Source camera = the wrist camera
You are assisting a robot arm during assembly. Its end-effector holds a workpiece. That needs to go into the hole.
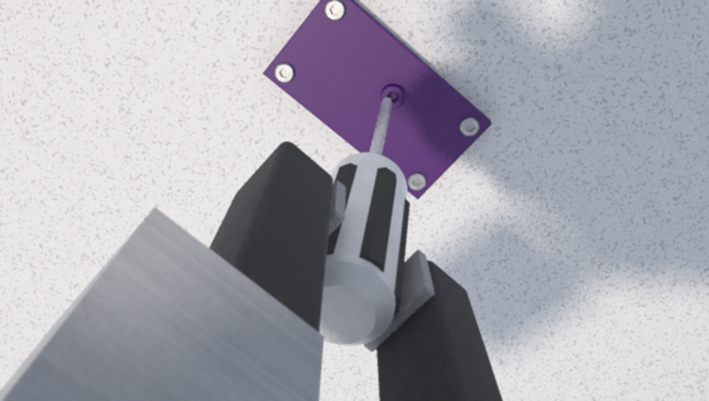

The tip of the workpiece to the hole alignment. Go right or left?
Right
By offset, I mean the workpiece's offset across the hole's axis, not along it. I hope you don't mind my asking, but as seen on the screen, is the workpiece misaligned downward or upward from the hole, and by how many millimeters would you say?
Upward, 1 mm
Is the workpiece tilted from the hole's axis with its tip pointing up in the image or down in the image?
Up
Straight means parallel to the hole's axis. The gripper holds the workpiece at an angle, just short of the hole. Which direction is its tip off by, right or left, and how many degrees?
Right, 4 degrees
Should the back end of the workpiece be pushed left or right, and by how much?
Right, 4°
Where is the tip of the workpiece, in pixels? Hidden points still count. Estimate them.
(387, 101)
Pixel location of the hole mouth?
(392, 97)
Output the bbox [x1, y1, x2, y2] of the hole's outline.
[387, 92, 397, 102]
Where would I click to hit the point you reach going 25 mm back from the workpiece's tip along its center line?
(380, 131)
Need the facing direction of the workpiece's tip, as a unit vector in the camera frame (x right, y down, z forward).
[0.12, -0.47, 0.88]
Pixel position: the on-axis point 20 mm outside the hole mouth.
(393, 114)
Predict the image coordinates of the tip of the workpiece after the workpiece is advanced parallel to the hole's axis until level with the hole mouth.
(387, 94)
